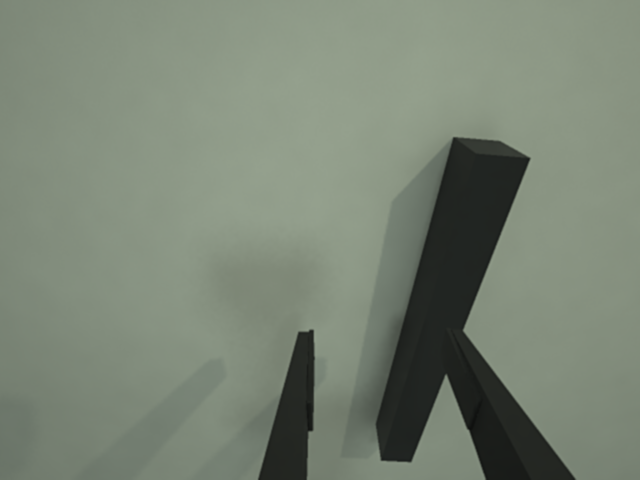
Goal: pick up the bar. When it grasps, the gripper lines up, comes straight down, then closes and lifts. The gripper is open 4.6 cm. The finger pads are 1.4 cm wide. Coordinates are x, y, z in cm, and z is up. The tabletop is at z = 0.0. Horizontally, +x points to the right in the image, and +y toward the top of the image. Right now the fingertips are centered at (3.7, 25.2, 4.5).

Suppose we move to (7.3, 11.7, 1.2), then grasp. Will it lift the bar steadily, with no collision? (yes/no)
no
